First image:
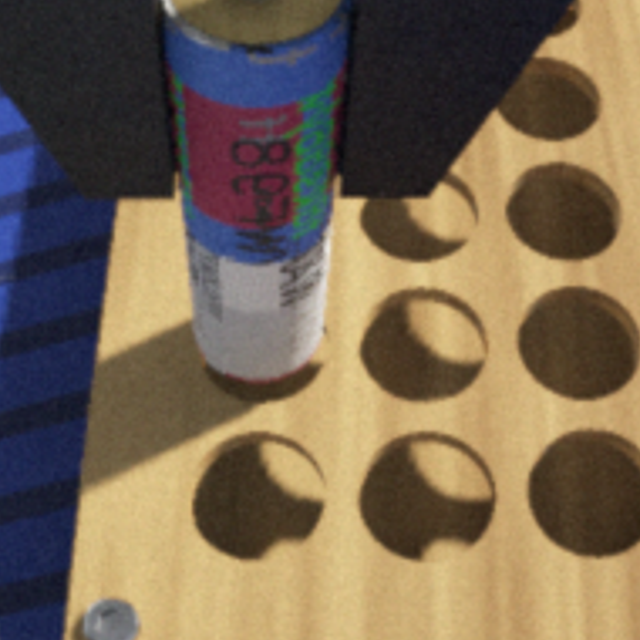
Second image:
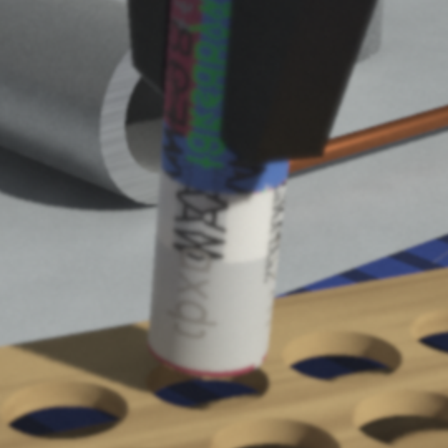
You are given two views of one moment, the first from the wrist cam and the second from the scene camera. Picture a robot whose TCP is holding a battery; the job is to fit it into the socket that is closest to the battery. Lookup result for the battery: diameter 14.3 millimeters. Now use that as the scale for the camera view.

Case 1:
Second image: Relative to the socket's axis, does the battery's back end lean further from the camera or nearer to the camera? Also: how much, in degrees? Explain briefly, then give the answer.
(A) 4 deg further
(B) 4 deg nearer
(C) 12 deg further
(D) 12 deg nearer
If it were straight, the battery would be seen about 65° from end-on
It's seen about 61° from end-on
Its back end leans 65 - 61 = 4° nearer to the camera, so its tip points further from the camera
Answer: B
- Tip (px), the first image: [258, 327]
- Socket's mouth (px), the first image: [263, 344]
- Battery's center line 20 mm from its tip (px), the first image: [257, 221]
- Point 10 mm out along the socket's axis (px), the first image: [255, 301]
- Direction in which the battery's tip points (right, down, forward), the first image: [0.01, 0.55, 0.83]
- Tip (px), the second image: [207, 349]
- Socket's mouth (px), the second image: [208, 382]
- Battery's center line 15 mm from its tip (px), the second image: [217, 234]
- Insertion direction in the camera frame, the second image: [-0.01, 0.86, 0.51]
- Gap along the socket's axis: 4.2 mm
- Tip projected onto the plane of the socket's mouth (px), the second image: [206, 381]
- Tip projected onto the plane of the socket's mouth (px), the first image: [261, 344]
